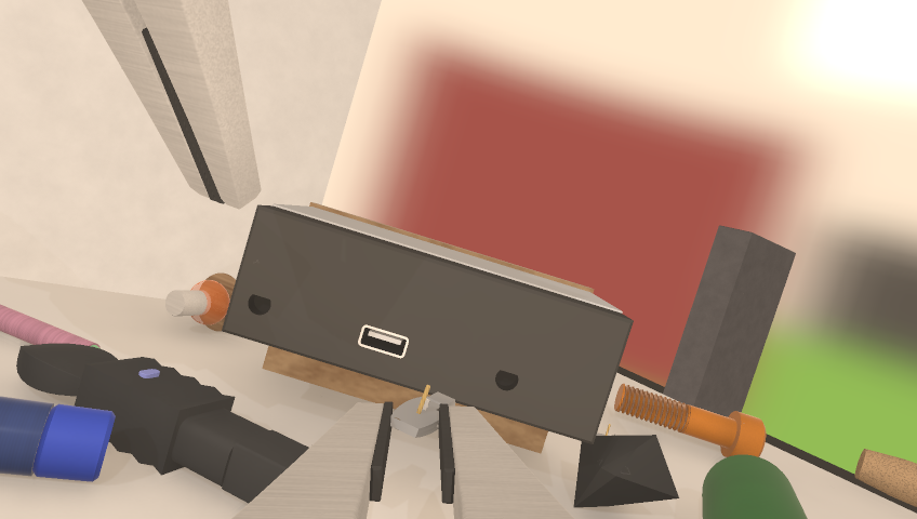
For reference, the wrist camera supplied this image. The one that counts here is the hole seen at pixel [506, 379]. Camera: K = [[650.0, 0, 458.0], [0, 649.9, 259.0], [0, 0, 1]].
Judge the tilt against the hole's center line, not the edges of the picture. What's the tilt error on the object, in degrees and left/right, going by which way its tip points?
14° right

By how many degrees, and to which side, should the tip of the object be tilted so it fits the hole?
14° to the left

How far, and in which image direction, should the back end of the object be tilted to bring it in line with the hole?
14° to the right

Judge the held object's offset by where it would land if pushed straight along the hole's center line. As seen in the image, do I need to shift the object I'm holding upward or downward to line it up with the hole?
downward

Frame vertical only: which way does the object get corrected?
Toward the bottom

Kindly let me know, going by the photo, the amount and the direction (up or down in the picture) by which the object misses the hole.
Up, 1 mm

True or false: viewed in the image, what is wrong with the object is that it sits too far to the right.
False

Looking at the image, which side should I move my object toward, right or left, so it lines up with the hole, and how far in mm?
Right, 17 mm

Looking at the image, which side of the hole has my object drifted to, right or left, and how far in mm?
Left, 17 mm

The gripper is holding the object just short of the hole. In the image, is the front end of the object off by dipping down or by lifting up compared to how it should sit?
down

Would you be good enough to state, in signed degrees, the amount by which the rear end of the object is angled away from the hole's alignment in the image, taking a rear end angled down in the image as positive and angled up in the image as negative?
-6°

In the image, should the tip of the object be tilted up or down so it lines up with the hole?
up
